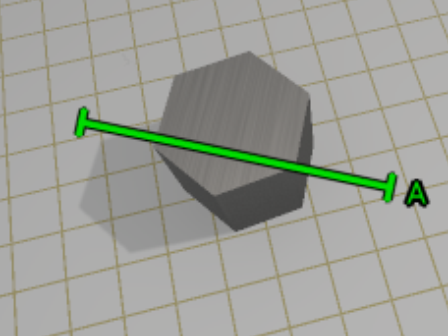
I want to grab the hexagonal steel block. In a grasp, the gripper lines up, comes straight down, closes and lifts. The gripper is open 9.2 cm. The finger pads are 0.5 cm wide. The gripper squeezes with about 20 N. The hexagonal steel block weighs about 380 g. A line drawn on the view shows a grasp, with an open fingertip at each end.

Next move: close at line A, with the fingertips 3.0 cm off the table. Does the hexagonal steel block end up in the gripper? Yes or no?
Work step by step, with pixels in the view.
Open fingertips: [81, 122] and [389, 187]
Way in: clear.
The fingers overlap it by 0.6 cm from their tips.
Width at the pads: 3.9 cm
Once gripped, the pads press on it head-on.
Weight: about 380 g
Center of mass: [242, 145], 0.8 cm horizontally from the middle of where it's gripped
The pads can hold that.
Answer: Yes
